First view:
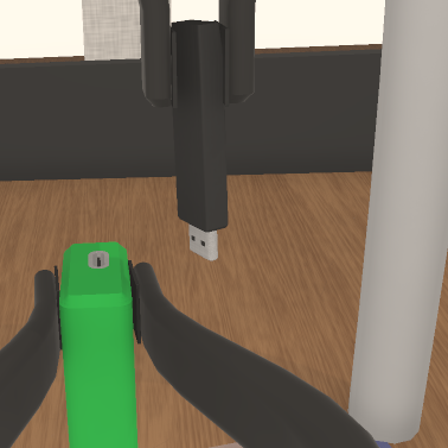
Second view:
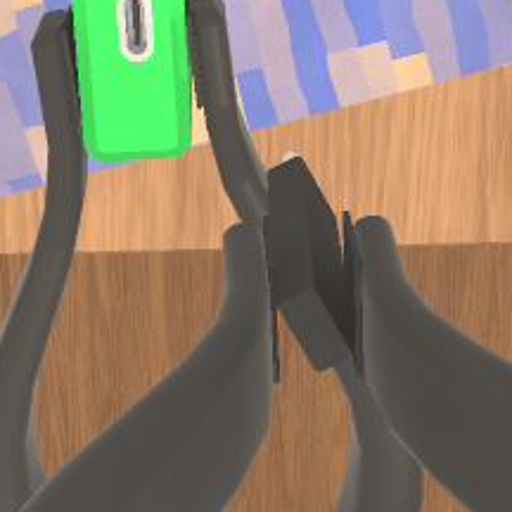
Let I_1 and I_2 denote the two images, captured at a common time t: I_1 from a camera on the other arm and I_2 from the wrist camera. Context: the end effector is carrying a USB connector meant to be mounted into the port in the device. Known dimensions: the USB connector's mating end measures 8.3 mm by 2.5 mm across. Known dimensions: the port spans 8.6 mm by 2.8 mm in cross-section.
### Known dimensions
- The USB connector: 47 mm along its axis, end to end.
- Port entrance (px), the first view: (98, 259)
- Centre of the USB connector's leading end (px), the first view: (203, 254)
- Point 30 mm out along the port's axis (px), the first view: (92, 137)
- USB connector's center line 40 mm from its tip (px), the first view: (196, 61)
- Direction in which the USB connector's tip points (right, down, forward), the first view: [0.09, 0.95, 0.31]
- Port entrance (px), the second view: (135, 25)
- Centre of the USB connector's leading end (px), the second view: (300, 176)
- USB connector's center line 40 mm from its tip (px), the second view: (312, 301)
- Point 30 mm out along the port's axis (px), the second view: (126, 91)
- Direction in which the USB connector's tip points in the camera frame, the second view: [-0.03, -0.31, 0.95]
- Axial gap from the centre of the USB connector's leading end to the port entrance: 9.0 mm
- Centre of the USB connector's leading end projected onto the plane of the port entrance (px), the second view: (296, 154)
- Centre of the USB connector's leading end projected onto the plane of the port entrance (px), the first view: (204, 293)
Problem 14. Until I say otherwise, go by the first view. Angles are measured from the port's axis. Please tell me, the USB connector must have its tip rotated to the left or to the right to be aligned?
To the left.
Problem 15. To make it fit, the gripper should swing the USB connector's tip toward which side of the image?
Left
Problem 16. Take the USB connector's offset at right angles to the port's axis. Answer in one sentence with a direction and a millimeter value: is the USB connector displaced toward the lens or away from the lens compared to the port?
It is displaced 19.6 mm toward the lens.
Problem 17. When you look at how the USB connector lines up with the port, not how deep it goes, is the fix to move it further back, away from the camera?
Yes
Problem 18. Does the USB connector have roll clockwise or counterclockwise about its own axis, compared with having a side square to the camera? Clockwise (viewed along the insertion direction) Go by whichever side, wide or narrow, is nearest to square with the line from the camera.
Counterclockwise
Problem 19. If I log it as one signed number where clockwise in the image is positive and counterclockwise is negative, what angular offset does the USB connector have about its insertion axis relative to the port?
-26°
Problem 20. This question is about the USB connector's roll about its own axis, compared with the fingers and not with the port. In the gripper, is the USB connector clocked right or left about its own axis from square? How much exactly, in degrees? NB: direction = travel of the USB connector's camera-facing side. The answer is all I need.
Right, 26°
